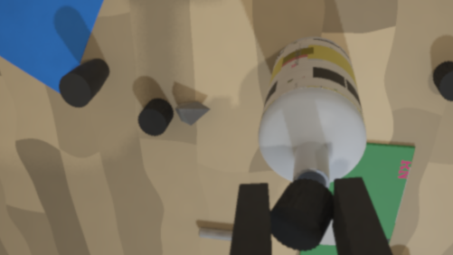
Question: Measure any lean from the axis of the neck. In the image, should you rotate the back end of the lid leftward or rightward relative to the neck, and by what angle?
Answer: Rightward, 19.2°

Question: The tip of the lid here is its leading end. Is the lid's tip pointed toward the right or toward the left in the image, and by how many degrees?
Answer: Toward the right, 19.2°

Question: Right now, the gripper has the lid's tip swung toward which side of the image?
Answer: Right
